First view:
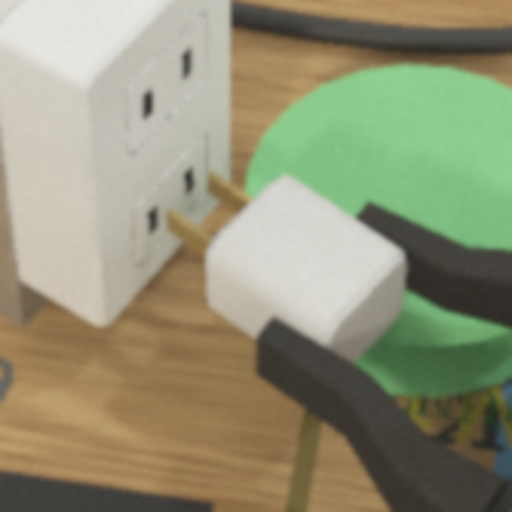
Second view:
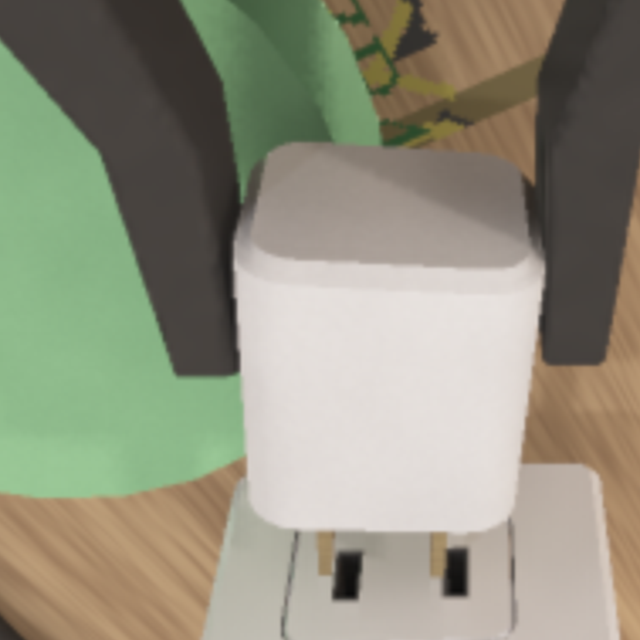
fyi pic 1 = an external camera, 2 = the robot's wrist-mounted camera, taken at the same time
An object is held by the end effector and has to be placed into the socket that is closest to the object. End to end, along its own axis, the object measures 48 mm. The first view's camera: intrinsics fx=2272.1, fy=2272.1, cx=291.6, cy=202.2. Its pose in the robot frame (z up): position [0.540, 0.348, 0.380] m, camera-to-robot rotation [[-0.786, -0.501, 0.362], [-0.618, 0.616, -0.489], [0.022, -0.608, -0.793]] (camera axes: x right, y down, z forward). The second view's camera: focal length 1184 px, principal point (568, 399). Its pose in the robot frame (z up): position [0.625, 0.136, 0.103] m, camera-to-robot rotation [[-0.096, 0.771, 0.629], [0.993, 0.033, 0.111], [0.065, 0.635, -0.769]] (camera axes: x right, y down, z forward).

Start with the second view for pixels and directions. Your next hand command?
Tilt the object's tail end 5 degrees left, pivoting on its leading end. Shift the object 2 mm right. Then push it straight in.

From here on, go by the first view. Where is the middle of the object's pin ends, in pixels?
(188, 199)

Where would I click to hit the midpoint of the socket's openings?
(171, 200)

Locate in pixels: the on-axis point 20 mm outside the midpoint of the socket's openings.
(250, 245)

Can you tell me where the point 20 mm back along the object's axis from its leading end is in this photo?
(261, 250)

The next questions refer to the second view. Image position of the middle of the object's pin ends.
(381, 558)

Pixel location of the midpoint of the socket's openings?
(402, 573)

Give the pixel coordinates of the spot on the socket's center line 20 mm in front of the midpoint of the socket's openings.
(391, 447)

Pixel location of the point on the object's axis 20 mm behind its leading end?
(386, 429)

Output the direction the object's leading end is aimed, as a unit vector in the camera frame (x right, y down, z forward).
[-0.12, 0.77, 0.63]

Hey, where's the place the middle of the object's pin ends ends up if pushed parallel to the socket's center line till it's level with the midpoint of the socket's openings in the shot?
(383, 574)

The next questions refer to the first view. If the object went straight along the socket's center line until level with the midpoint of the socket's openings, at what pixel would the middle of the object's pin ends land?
(177, 193)

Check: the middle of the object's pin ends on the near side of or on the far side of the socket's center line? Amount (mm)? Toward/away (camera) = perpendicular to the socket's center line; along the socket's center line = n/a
1 mm to the far side
